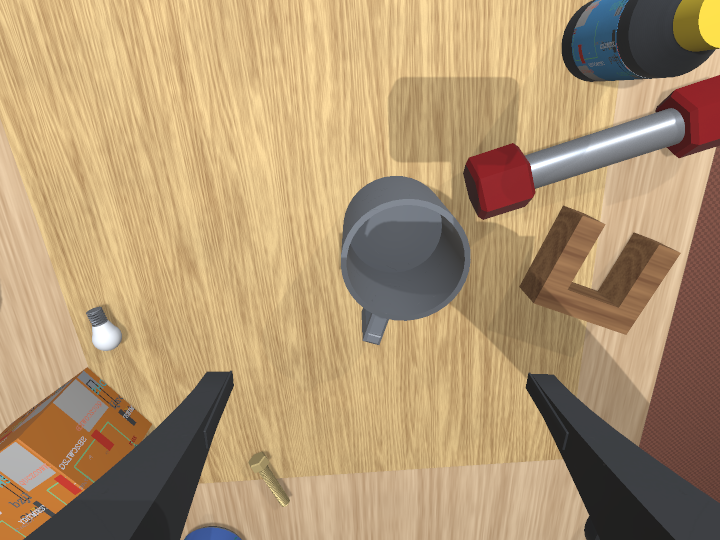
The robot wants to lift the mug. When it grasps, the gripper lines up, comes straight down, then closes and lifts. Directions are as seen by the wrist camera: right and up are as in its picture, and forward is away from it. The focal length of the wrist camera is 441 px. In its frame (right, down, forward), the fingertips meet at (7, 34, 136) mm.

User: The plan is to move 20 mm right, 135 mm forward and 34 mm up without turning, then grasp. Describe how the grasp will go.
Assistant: It's held firmly, and lifts cleanly.

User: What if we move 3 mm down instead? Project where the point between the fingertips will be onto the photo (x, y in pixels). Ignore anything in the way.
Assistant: (381, 389)

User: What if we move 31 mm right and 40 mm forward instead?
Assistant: (452, 354)

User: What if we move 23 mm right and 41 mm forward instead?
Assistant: (433, 354)
